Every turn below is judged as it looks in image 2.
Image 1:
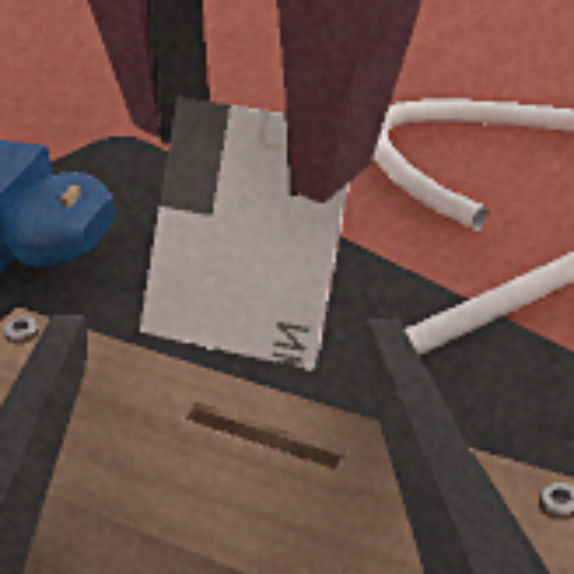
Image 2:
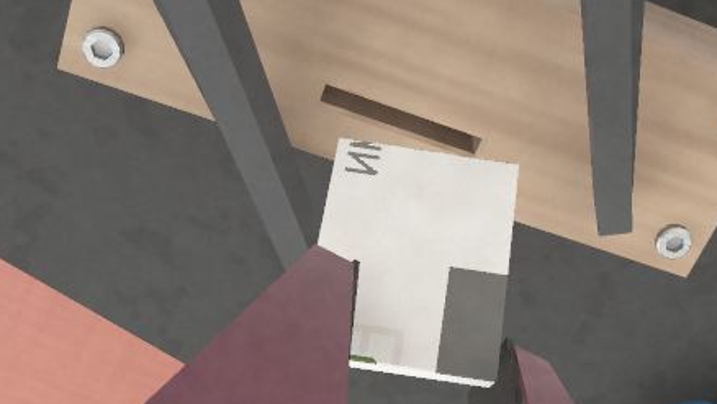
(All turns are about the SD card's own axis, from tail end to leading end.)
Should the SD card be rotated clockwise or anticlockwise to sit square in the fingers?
Clockwise
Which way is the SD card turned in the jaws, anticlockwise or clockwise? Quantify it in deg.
21° anticlockwise
